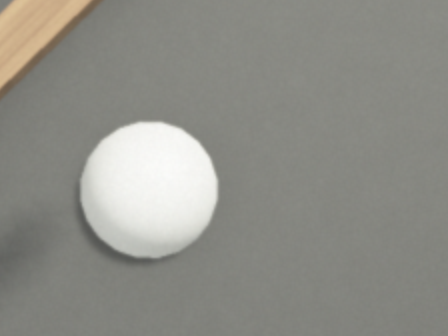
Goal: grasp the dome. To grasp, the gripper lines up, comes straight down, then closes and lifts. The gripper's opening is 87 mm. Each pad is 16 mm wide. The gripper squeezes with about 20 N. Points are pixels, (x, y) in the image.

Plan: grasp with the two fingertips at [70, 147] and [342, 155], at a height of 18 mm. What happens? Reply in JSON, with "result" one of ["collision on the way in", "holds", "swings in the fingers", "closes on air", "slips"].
{"result": "slips"}
